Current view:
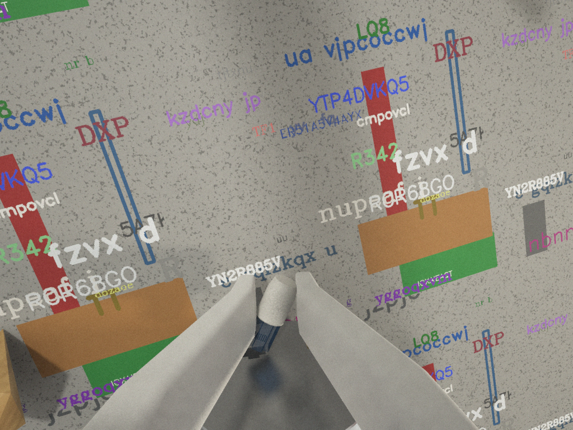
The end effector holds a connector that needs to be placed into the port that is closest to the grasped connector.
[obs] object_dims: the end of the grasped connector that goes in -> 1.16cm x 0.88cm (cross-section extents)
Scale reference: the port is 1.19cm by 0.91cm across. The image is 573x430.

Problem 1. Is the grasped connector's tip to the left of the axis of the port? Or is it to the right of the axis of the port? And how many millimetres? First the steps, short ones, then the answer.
Leading end at (257, 344), port at (253, 351)
Gap along the axis ≈ 5.4 mm
Pushed straight in, it lands at (257, 354)
Its miss has a component of 4.1 px right
Scale that way ≈ 2.08 px/mm
Offset = 4.1 / 2.08 = 2.0 mm
=> 2.0 mm right
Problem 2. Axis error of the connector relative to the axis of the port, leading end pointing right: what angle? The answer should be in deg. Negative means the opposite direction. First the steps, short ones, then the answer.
Leading end at (257, 344)
30 mm back along its center line: (282, 290)
If it were straight, that would be at (253, 285)
The difference has a component of 28.6 px right
At about 2.16 px/mm, that's 28.6 / 2.16 = 13.2 mm
Its back end leans asin(13.2 / 30) = 26° that way, so its leading end points left
=> -26
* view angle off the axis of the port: 56°
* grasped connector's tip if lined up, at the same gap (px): (252, 341)
